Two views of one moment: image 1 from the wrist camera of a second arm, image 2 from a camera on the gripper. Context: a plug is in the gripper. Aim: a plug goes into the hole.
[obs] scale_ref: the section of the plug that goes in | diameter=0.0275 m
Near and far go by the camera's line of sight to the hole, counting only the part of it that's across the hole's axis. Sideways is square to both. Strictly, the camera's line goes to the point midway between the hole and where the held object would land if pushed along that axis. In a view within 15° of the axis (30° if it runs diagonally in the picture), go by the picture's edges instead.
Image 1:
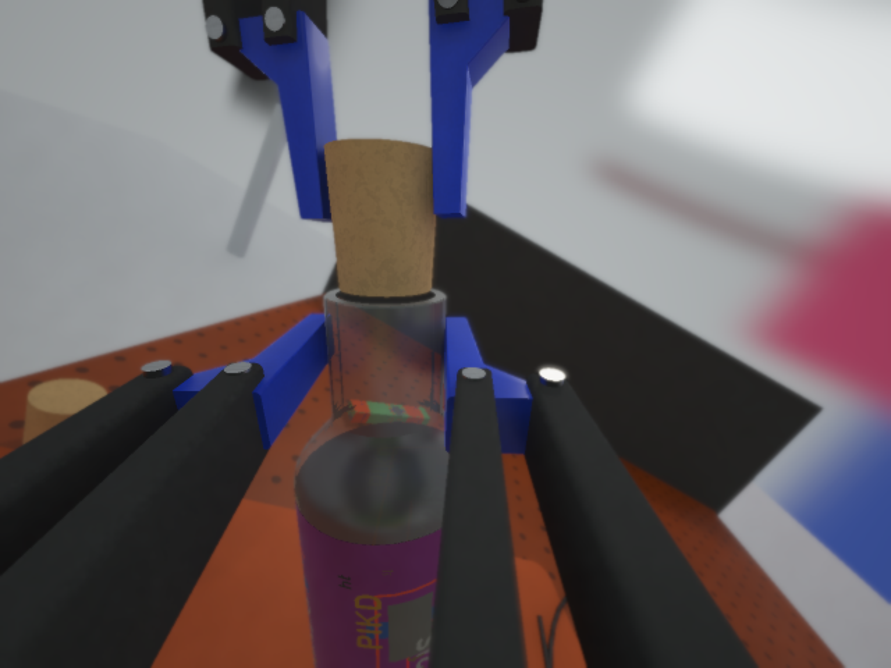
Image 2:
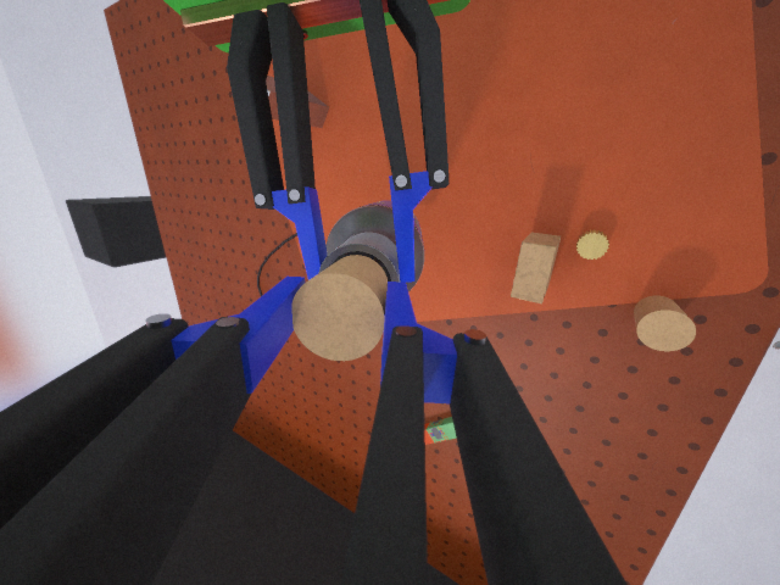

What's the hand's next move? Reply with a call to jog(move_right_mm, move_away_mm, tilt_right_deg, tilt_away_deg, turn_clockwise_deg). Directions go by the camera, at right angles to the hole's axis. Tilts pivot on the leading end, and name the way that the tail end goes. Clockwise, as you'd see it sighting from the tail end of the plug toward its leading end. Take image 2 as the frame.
jog(0.0, 0.1, 0, 0, 0)

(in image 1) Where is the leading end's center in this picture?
(386, 288)

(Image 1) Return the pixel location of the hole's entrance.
(386, 293)

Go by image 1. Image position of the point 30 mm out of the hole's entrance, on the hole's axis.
(384, 180)

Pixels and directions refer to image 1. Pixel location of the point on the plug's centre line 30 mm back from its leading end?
(383, 174)

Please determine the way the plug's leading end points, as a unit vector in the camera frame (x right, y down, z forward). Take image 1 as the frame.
[-0.03, 0.96, 0.29]

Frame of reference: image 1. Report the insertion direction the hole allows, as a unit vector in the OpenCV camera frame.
[-0.03, 0.96, 0.29]

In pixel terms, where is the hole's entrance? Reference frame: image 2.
(358, 284)

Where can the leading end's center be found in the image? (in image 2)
(357, 285)

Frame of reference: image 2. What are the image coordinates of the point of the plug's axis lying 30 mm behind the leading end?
(341, 312)

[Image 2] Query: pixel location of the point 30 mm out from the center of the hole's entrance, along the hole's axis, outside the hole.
(342, 311)

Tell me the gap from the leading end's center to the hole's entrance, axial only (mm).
1.6 mm

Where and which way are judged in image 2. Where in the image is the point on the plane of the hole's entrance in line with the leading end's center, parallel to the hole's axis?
(358, 284)

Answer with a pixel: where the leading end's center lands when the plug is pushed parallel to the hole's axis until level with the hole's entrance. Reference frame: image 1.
(386, 293)
